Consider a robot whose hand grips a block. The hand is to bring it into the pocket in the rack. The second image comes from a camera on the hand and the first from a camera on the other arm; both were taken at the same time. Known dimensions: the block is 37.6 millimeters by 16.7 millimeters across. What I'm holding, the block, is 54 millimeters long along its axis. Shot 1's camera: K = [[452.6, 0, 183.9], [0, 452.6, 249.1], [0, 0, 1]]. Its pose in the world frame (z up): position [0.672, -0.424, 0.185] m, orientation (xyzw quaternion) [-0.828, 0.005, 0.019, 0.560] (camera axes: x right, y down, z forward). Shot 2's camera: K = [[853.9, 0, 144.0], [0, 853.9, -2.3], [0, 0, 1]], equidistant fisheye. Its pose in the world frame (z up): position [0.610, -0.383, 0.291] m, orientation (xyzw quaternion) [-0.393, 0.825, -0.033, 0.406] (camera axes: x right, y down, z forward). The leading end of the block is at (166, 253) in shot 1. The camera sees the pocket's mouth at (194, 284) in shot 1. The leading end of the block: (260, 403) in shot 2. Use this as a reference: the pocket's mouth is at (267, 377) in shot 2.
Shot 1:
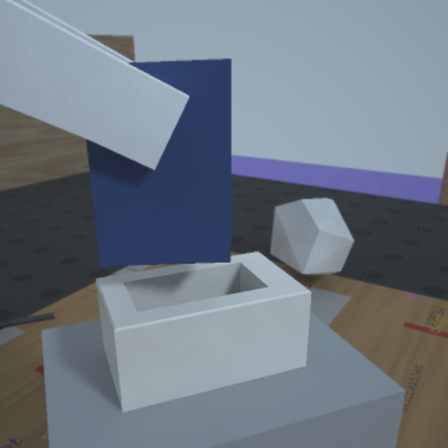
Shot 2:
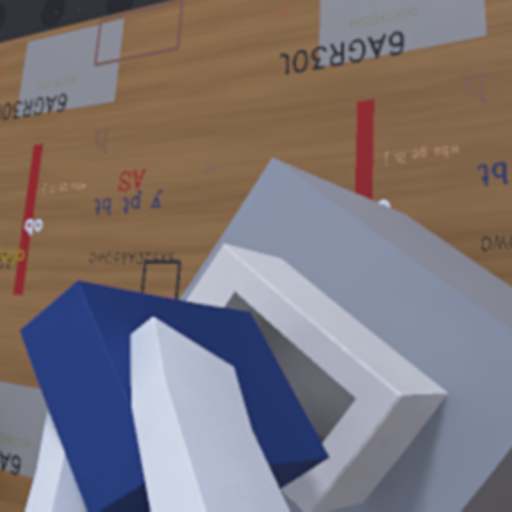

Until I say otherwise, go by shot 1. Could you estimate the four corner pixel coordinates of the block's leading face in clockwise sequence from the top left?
(109, 245), (226, 241), (231, 262), (100, 266)
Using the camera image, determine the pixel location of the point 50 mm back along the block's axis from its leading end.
(157, 78)
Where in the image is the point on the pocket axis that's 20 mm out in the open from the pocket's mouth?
(192, 224)
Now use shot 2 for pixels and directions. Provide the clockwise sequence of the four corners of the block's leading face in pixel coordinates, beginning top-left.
(197, 352), (251, 311), (330, 457), (269, 496)
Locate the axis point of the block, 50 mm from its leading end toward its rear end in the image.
(99, 398)
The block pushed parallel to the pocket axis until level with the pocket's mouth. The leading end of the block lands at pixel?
(288, 403)
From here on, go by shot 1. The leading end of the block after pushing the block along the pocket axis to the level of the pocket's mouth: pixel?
(168, 287)
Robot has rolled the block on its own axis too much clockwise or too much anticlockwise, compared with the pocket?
clockwise
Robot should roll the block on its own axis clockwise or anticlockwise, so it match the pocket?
anticlockwise
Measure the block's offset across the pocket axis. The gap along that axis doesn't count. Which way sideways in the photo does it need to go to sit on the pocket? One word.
right
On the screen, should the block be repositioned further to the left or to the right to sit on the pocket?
It should be repositioned further to the right.
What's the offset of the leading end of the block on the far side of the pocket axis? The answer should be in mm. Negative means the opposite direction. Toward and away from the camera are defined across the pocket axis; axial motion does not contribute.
-1
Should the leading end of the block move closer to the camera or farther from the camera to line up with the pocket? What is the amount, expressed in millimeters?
Farther, 1 mm
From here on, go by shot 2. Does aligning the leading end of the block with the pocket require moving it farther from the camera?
Yes
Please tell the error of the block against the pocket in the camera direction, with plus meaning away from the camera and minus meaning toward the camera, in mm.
-6 mm
